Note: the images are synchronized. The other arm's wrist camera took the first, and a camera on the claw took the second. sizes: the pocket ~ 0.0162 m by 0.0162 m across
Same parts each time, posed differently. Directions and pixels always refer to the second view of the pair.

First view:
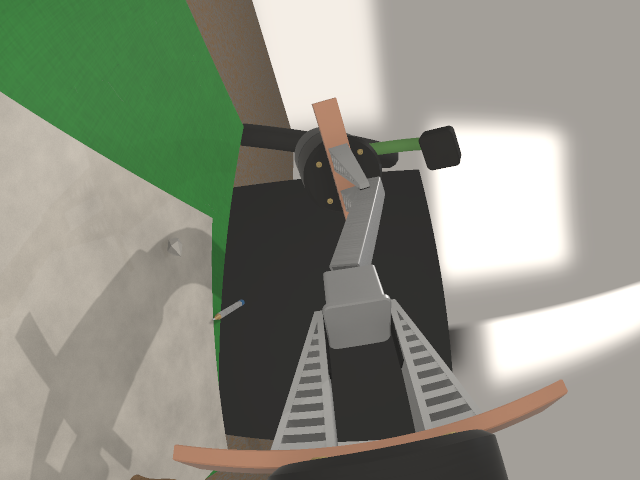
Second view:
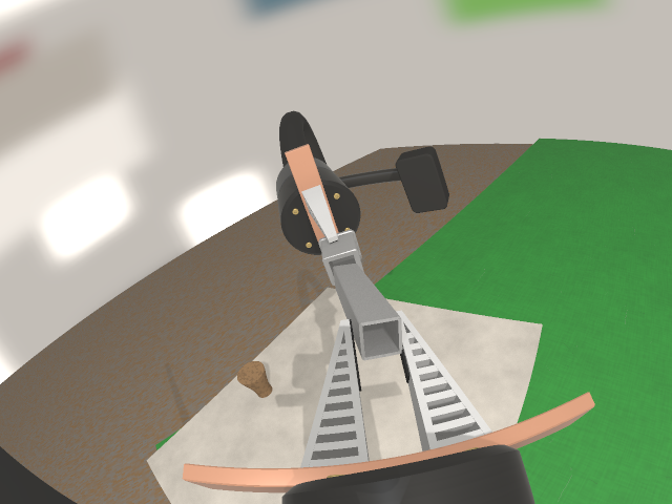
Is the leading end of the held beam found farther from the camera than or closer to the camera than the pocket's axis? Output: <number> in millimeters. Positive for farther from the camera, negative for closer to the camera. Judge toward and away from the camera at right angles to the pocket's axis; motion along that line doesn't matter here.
0
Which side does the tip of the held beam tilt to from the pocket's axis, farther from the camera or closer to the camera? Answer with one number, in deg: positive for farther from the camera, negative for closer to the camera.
21
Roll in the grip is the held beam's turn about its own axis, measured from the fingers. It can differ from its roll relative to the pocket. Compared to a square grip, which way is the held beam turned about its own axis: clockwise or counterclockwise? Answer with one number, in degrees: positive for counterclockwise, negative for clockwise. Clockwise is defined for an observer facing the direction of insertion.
-3
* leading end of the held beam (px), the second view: [346, 276]
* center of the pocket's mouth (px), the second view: [344, 268]
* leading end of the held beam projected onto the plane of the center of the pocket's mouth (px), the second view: [344, 268]

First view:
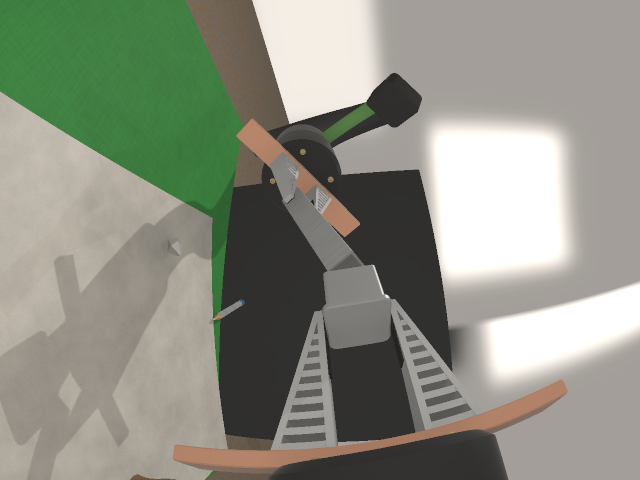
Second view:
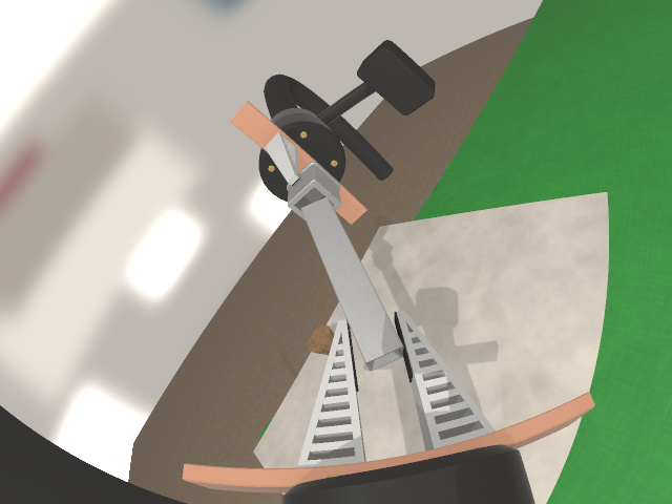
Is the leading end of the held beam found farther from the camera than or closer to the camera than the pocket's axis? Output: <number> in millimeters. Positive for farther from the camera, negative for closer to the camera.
-2
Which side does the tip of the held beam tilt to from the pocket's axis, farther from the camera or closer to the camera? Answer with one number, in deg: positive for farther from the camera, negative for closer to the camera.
-11
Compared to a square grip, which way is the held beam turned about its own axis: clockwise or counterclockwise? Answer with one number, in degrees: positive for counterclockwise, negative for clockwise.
6
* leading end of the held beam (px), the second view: [317, 212]
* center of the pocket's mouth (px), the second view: [314, 204]
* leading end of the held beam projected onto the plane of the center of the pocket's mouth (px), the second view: [317, 202]

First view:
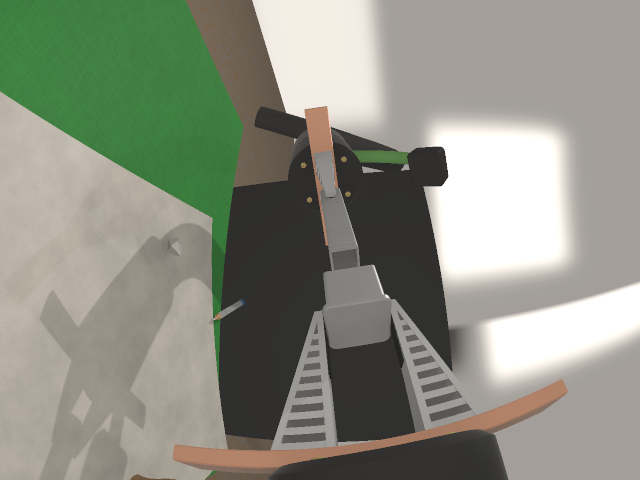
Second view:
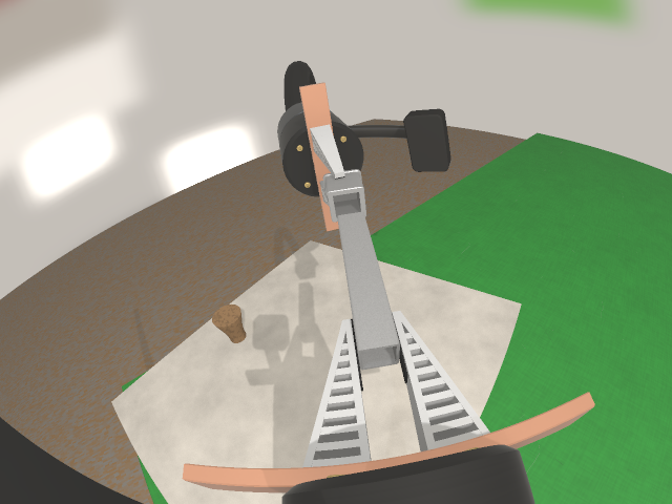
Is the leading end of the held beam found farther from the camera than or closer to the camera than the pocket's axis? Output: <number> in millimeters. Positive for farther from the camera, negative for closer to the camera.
0
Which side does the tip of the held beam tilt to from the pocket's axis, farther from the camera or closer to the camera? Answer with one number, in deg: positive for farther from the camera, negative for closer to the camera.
0
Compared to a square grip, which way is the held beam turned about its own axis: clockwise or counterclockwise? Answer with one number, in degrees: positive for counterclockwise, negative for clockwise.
0
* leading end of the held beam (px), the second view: [351, 224]
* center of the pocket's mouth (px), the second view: [347, 205]
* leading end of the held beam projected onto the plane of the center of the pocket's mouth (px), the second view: [347, 205]

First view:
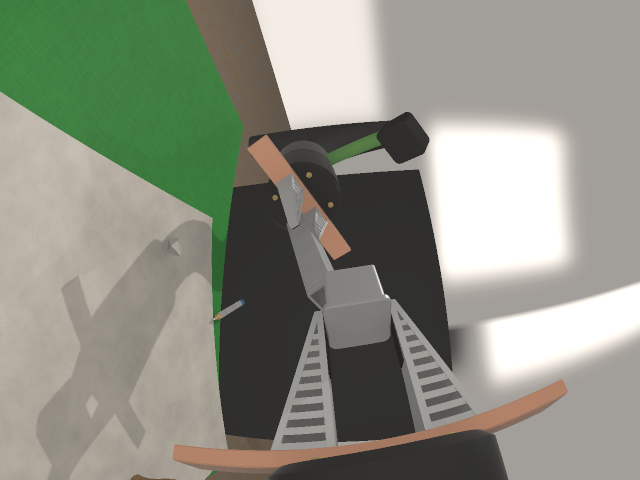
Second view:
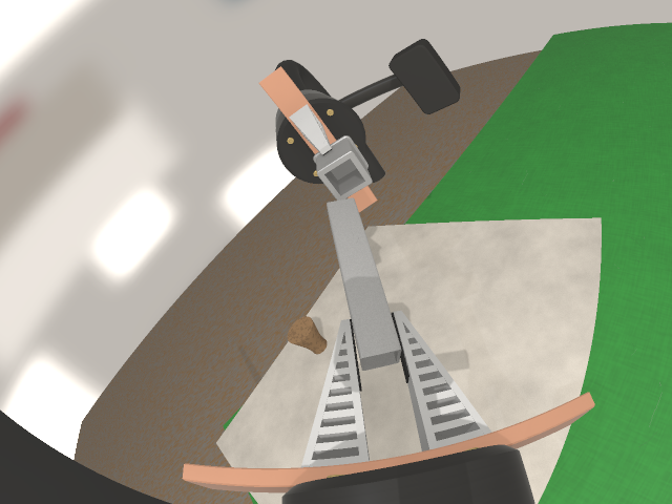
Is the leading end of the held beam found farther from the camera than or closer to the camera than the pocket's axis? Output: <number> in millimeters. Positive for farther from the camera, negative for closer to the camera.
15
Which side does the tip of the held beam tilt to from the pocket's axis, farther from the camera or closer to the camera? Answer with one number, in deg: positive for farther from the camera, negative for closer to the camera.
-10
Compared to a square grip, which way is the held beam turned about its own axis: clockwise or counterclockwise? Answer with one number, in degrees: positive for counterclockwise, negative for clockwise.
0
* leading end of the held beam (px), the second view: [341, 210]
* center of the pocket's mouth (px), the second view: [345, 177]
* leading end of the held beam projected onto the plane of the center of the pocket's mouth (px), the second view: [340, 202]
